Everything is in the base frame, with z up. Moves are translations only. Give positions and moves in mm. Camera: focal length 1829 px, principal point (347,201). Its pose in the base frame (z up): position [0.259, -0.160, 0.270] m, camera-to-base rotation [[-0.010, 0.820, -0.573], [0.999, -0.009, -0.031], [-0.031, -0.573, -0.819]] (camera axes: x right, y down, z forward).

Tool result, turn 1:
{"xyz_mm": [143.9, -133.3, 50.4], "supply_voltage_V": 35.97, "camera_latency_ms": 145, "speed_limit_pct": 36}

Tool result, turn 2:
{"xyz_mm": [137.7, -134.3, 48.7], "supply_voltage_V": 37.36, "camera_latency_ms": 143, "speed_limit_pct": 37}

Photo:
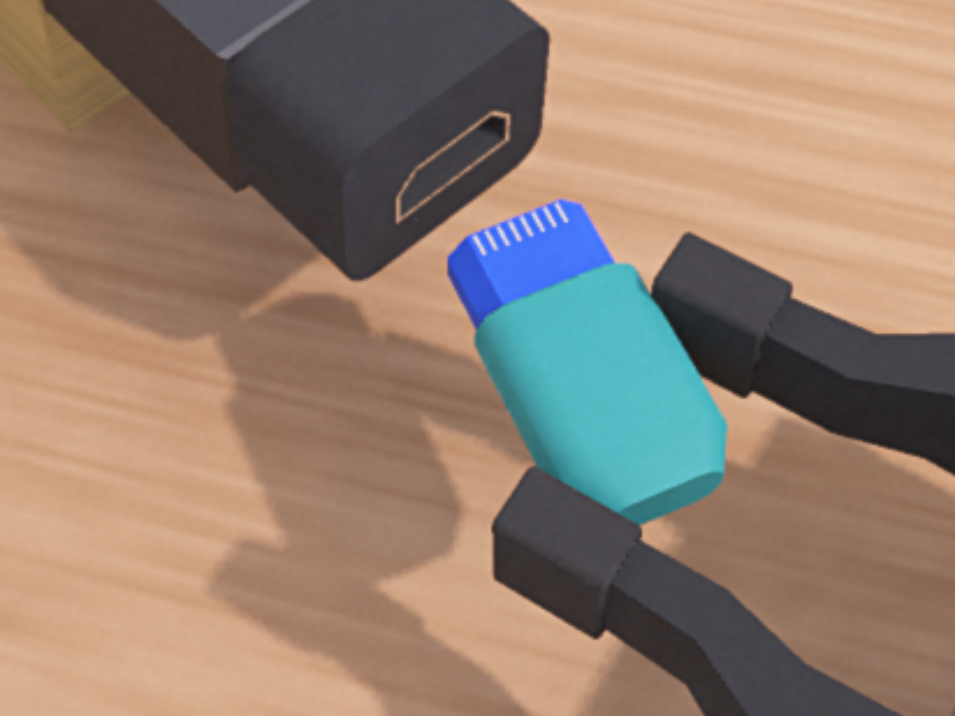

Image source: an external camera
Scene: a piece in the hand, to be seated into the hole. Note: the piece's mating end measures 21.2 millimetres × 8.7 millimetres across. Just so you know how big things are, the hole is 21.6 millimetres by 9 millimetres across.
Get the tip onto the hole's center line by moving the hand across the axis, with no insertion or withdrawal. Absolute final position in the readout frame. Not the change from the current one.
[136.1, -132.5, 48.6]
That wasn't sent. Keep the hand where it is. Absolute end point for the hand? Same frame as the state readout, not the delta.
[137.7, -134.3, 48.7]
